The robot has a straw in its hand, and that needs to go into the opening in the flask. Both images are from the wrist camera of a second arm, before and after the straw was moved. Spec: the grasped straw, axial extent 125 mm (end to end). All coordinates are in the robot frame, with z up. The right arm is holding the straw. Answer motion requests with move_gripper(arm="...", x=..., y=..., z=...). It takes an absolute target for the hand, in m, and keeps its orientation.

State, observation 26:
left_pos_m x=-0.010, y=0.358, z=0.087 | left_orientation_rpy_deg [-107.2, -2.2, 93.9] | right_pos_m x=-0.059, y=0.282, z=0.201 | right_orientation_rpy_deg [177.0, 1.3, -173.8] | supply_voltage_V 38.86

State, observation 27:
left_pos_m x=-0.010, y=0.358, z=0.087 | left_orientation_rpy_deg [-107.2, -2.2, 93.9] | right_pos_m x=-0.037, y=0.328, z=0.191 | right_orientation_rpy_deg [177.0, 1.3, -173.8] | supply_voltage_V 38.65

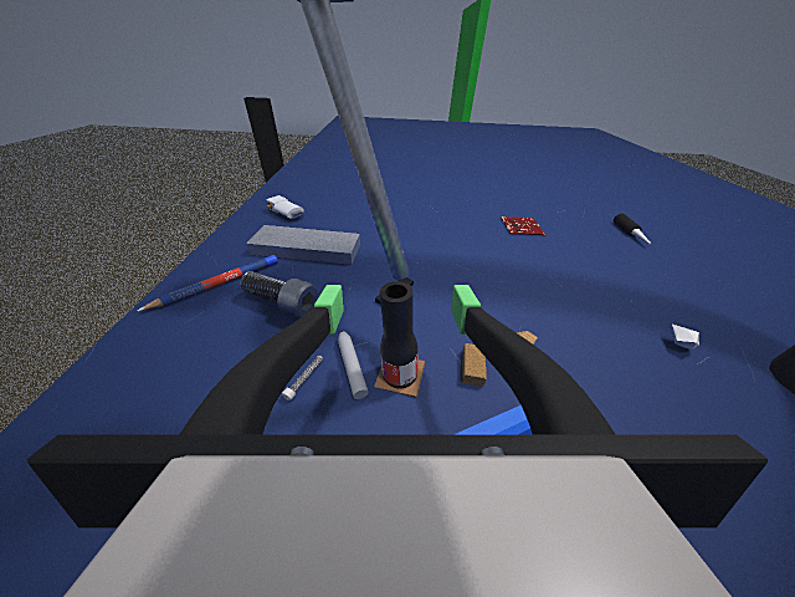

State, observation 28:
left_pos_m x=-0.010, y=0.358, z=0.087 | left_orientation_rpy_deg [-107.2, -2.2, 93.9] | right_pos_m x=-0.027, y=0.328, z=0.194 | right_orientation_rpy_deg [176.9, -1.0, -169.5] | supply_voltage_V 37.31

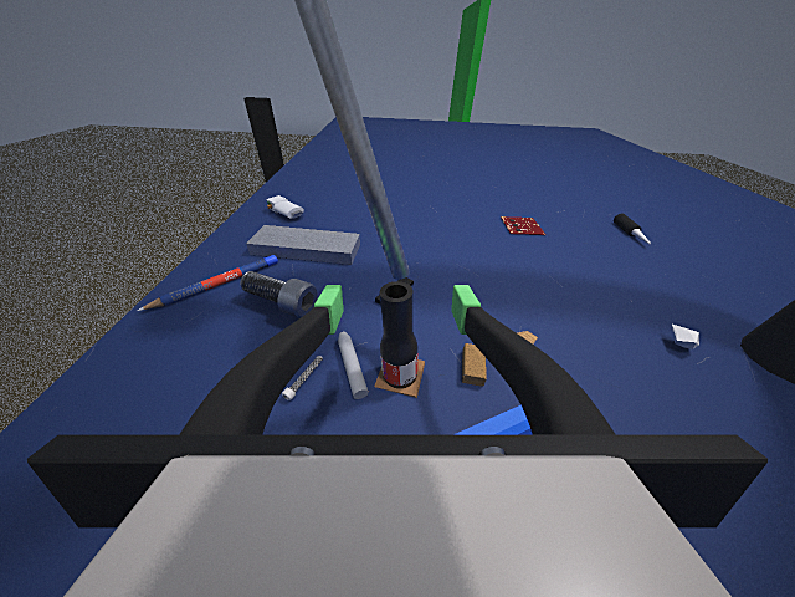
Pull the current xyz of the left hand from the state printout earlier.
x=-0.010, y=0.358, z=0.087
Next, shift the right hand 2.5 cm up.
move_gripper(arm="right", x=-0.027, y=0.328, z=0.219)
